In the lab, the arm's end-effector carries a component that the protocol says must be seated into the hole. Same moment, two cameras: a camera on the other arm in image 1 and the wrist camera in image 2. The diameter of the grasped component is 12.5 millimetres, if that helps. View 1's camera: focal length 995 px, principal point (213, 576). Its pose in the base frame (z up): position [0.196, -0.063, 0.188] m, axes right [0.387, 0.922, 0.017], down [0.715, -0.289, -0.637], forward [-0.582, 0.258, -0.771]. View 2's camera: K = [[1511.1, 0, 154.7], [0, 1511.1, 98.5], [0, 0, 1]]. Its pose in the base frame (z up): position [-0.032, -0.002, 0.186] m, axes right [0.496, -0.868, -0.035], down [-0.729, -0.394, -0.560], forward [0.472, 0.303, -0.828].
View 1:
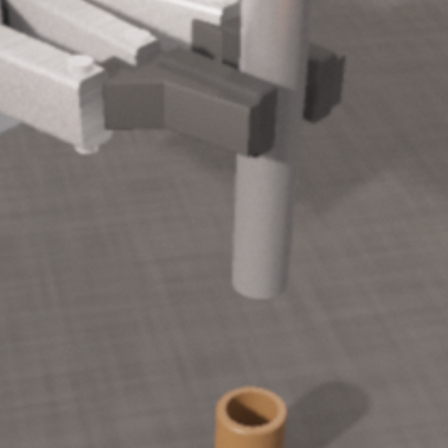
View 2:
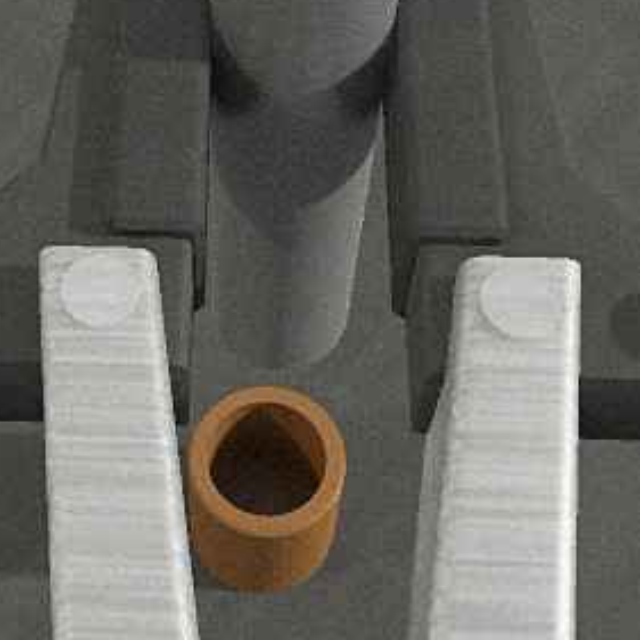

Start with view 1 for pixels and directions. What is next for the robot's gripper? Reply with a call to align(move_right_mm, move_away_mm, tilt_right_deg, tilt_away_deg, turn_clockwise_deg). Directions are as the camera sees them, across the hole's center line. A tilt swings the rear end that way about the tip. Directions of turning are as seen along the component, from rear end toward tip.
align(-0.2, 0.4, 0, 0, 0)
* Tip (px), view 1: (260, 282)
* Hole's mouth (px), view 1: (251, 409)
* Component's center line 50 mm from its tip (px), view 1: (274, 46)
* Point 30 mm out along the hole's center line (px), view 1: (258, 308)
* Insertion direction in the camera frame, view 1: [-0.02, 0.64, 0.77]
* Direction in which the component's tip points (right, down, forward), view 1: [-0.02, 0.64, 0.77]
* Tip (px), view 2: (279, 307)
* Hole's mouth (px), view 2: (266, 457)
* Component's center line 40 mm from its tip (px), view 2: (298, 54)
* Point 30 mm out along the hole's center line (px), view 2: (274, 344)
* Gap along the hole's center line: 37.2 mm
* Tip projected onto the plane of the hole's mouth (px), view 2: (268, 454)
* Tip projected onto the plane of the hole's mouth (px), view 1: (252, 410)
